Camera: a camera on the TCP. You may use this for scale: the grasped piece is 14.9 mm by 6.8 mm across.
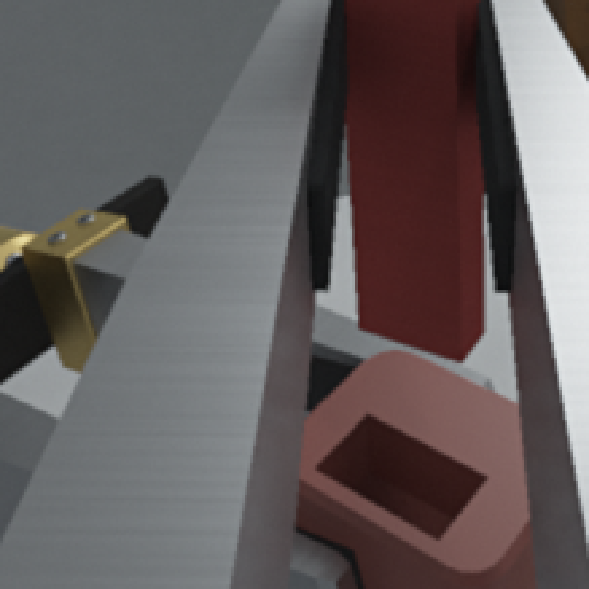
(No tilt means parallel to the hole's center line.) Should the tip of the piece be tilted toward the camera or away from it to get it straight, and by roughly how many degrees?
Away from the camera, 3°
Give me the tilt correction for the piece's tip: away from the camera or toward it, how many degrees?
Away from the camera, 3°
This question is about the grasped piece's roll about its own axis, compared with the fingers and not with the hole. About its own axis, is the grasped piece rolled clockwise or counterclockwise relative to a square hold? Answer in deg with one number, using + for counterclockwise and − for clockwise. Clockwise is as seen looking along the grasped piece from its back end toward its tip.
-28
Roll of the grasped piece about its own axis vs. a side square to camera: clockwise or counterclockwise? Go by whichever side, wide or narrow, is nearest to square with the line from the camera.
Clockwise
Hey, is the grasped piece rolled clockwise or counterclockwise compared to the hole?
Counterclockwise
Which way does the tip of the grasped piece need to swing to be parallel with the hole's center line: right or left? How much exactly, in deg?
1° left
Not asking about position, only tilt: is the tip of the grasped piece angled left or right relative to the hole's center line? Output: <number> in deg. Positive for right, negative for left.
1
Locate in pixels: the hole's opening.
[400, 473]
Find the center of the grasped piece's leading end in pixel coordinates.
[421, 336]
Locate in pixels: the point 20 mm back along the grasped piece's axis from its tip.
[416, 201]
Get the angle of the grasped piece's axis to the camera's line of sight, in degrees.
52
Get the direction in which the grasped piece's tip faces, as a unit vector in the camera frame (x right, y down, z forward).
[0.05, 0.93, 0.37]
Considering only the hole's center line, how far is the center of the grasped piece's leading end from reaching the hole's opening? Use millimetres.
24.2 mm
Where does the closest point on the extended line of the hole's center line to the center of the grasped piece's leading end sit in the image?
[397, 335]
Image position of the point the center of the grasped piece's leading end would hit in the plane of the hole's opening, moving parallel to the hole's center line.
[423, 473]
